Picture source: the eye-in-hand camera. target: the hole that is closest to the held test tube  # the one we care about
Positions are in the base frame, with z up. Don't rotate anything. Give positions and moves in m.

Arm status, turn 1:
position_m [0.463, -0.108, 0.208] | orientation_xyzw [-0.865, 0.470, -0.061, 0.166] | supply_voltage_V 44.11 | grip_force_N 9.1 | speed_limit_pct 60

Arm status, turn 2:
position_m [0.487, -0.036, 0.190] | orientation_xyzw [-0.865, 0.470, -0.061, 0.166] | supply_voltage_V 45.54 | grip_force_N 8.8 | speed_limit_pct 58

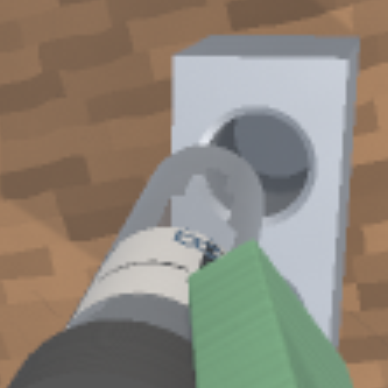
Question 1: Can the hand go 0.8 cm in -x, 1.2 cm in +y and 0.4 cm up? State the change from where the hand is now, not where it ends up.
[-0.008, 0.012, 0.004]

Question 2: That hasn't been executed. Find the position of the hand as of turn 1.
[0.463, -0.108, 0.208]

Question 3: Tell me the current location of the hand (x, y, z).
[0.487, -0.036, 0.190]
